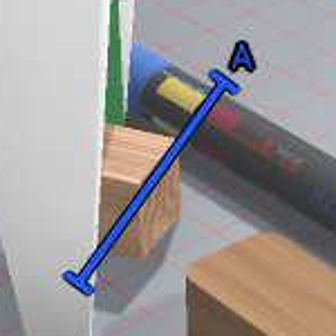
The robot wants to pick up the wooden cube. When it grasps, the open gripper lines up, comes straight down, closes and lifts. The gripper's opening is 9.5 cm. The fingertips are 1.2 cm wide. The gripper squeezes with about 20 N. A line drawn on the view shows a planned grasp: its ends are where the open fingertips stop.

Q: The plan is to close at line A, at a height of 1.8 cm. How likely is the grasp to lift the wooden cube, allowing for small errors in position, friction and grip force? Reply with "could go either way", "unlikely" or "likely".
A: likely
